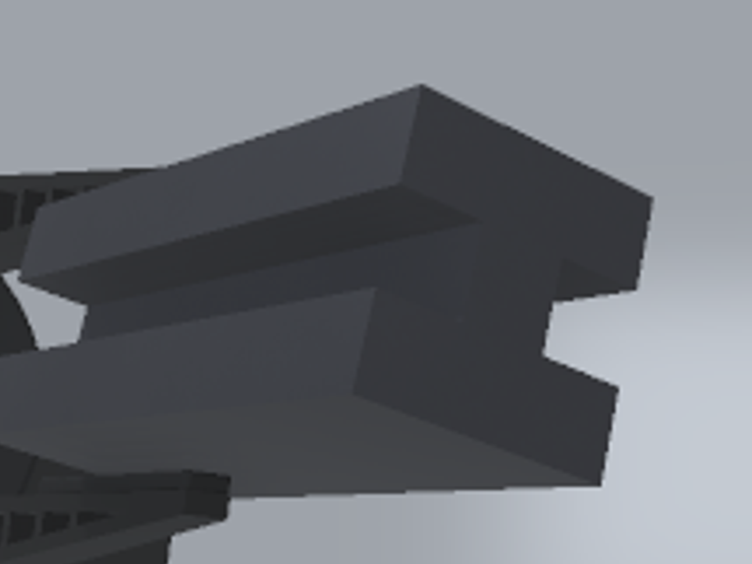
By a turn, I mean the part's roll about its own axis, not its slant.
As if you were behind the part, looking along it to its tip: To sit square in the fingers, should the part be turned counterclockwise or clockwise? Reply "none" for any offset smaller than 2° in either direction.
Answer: Clockwise

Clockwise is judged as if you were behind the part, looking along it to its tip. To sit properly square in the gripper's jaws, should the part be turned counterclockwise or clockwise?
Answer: Clockwise

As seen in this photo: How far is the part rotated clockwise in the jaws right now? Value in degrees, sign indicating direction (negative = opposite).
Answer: 9
